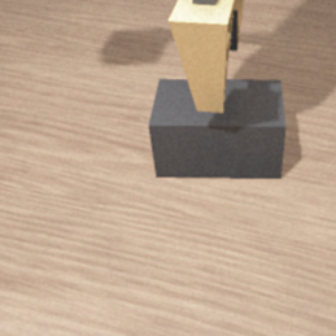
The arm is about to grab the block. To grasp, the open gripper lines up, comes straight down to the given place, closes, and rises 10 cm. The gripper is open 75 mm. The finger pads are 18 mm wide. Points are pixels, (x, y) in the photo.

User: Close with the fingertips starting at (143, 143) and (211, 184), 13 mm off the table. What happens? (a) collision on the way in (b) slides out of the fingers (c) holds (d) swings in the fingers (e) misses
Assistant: b
